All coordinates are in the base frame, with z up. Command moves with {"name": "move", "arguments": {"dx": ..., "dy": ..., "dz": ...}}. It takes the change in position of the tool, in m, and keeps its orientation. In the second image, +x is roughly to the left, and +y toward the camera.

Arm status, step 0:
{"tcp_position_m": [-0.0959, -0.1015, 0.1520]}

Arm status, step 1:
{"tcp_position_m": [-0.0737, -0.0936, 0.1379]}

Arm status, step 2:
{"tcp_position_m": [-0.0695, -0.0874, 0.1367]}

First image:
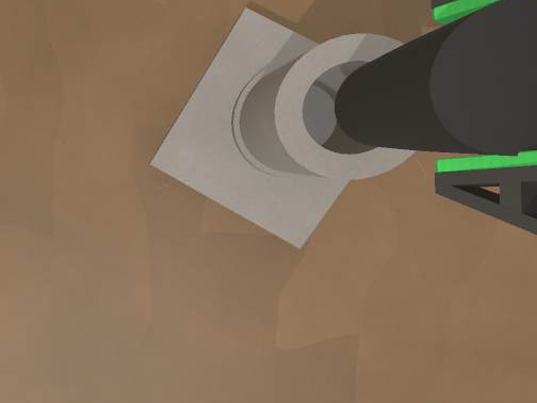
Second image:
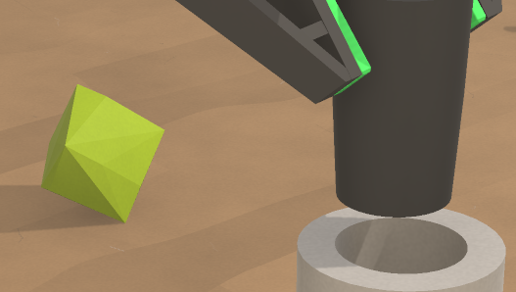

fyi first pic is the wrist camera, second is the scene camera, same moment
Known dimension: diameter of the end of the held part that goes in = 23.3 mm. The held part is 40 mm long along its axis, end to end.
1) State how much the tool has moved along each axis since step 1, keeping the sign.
[0.0042, 0.0062, -0.0012]

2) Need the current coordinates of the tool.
[-0.0695, -0.0874, 0.1367]

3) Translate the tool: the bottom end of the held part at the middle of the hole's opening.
{"name": "move", "arguments": {"dx": -0.0017, "dy": 0.0016, "dz": -0.0093}}
